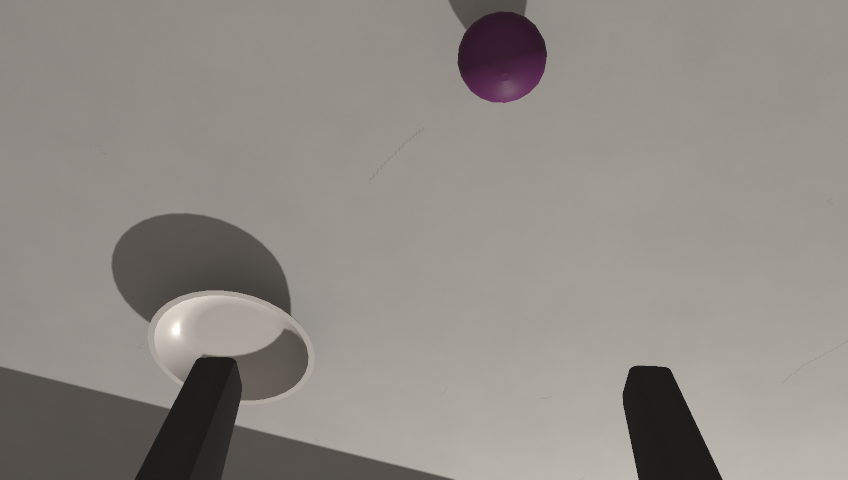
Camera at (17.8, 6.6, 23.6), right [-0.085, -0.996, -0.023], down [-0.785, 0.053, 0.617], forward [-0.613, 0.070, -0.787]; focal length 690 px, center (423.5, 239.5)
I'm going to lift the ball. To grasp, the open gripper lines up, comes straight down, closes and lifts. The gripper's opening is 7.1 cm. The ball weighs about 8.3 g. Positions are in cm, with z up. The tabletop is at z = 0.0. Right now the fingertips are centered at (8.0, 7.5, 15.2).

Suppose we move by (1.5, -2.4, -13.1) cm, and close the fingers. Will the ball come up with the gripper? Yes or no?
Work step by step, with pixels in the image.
Open fingertips: (395, 22) and (619, 25)
Their height above the table: 2.1 cm
Way in: clear.
The fingers overlap it by 0.6 cm from their tips.
They meet a corner or a slope.
That's too steep for friction to hold.
Answer: No
